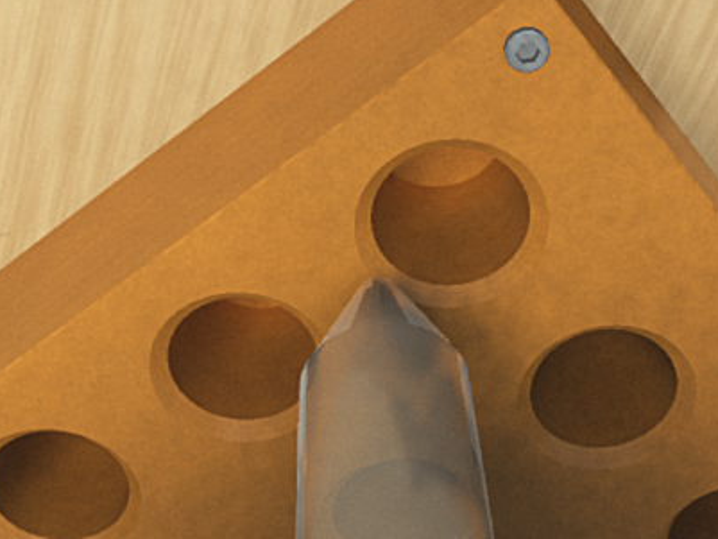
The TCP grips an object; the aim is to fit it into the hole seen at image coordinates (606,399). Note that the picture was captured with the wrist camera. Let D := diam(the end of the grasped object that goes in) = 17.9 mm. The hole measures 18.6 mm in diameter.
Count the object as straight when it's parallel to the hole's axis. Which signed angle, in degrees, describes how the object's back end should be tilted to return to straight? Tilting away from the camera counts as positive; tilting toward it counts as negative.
-5°

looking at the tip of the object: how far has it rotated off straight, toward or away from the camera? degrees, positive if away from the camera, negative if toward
-5°

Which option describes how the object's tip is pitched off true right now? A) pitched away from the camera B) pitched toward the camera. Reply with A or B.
B

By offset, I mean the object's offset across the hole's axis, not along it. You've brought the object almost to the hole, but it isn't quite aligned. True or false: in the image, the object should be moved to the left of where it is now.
False

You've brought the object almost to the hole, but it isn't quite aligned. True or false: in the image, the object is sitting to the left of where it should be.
True

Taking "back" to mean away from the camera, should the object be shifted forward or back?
back
